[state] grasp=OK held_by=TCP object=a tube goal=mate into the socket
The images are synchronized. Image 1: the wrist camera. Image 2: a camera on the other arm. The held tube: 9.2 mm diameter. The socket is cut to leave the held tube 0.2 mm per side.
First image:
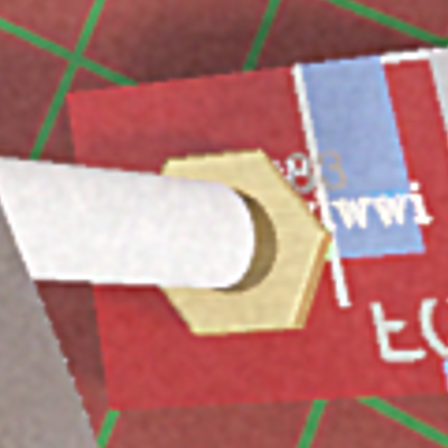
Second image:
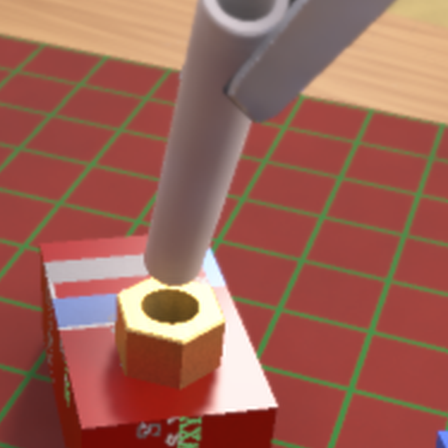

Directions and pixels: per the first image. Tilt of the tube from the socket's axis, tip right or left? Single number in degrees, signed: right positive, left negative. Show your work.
Tip at [212, 233]
20 mm back along its center line: [59, 220]
If it were straight, that would be at [175, 218]
The difference has a component of 123.7 px left
At about 11.83 px/mm, that's 123.7 / 11.83 = 10.5 mm
Its rear end leans asin(10.5 / 20) = 32° that way, so its tip points right
Final answer: 32

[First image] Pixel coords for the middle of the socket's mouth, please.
[226, 239]

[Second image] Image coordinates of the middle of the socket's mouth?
[170, 306]

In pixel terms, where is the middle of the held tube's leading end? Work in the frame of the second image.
[173, 259]

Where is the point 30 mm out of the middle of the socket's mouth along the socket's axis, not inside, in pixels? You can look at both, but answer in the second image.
[180, 136]

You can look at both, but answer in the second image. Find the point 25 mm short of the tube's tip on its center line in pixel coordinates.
[194, 182]

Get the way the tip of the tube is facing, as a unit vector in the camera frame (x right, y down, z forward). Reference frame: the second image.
[-0.11, 0.31, 0.95]

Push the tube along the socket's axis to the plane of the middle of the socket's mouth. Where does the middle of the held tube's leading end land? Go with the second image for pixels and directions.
[170, 305]

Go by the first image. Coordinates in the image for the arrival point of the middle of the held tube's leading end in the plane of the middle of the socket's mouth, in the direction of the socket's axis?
[226, 239]
